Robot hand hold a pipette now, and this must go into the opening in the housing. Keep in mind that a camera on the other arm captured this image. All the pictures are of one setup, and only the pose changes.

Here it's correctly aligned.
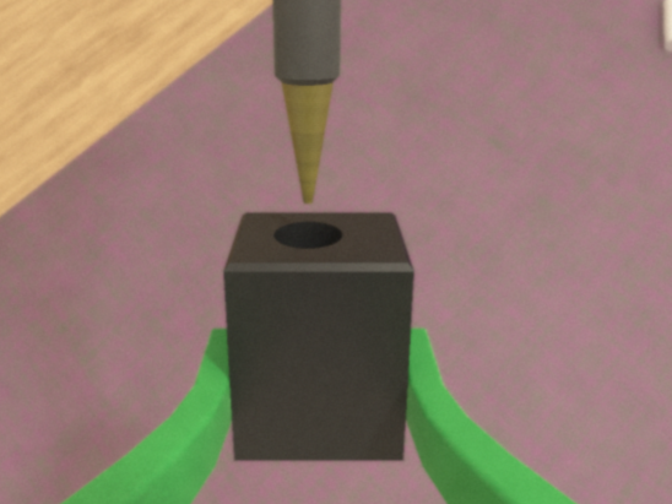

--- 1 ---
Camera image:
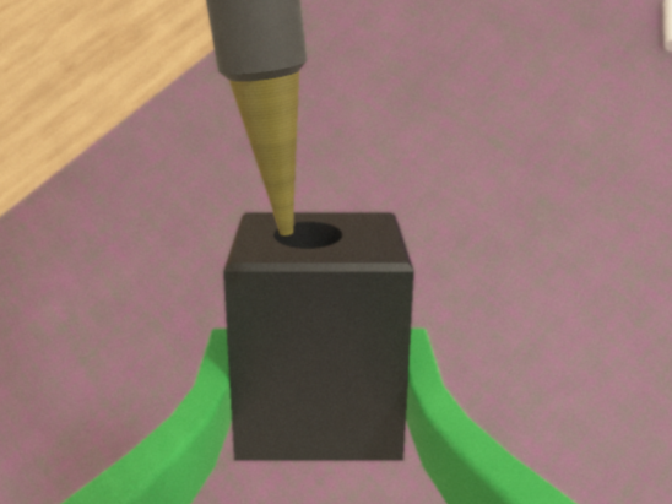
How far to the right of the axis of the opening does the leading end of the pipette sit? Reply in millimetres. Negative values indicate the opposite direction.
-3.0

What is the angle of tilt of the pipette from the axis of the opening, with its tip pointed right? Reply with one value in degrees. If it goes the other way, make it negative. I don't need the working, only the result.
6

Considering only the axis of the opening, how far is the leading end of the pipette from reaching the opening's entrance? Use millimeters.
10.1 mm

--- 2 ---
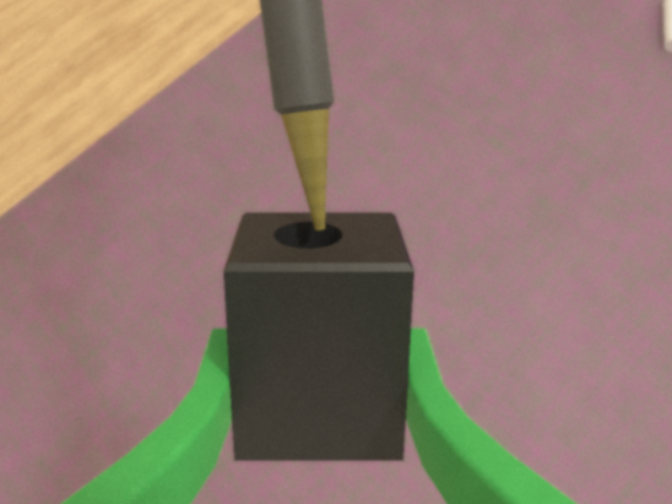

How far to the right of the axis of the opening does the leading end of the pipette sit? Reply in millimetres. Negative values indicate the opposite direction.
2.0

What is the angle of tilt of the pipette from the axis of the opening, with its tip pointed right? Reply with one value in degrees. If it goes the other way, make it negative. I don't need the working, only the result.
7

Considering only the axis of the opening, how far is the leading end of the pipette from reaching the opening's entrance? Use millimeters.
0.3 mm

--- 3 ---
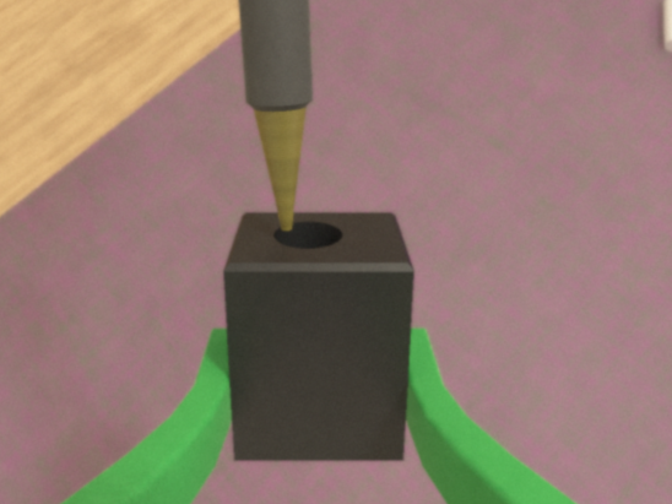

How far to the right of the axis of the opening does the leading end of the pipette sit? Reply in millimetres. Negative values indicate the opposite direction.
-3.5

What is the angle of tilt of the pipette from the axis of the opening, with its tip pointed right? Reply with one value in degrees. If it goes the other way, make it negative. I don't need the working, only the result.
2

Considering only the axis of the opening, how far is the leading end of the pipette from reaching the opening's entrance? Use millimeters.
2.2 mm
